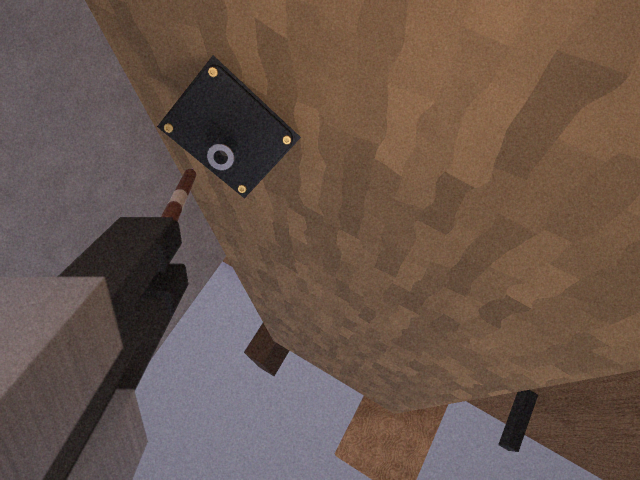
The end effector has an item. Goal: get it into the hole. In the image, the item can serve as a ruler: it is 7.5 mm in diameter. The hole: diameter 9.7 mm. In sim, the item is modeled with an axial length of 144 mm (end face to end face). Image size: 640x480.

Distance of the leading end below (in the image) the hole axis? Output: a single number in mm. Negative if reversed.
6

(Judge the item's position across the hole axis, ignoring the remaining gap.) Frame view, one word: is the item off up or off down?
down

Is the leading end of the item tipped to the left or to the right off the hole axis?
Left

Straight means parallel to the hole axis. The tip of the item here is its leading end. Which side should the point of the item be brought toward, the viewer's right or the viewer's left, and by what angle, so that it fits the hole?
The viewer's right, 7°

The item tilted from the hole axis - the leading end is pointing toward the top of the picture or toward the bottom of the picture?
Down

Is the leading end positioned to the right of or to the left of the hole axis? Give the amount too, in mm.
18 mm left

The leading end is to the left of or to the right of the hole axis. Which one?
Left
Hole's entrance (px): [220, 157]
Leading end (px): [192, 169]
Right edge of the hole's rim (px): [227, 157]
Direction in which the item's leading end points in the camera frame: [-0.16, -0.39, 0.90]
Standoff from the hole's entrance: 7 mm
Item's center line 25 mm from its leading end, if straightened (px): [183, 180]
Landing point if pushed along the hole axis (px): [195, 166]
